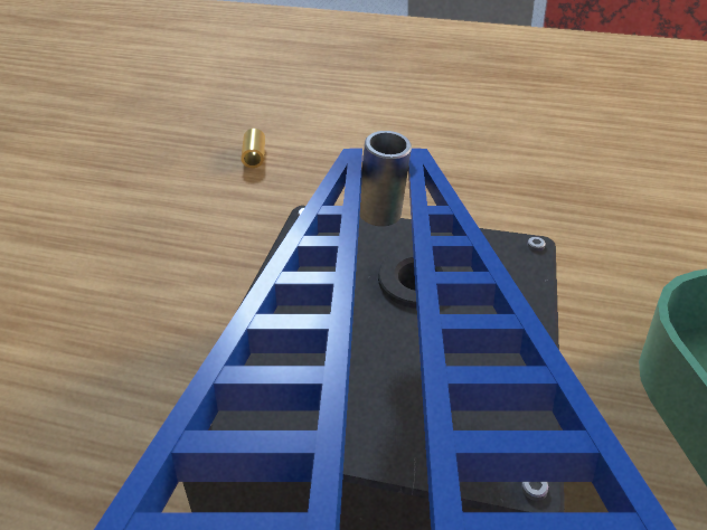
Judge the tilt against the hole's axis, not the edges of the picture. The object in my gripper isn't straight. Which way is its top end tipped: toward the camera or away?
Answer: Toward the camera.
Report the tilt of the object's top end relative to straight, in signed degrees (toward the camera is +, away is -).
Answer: +4°
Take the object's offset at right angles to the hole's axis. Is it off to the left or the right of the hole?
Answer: left
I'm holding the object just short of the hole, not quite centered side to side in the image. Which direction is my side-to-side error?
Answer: Leftward.
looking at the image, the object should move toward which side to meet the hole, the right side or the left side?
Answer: the right side
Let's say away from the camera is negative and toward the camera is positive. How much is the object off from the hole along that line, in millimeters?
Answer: +2 mm
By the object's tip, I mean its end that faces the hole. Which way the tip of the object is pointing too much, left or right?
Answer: It points too much to the left.
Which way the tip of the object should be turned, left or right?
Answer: It should be turned to the right.
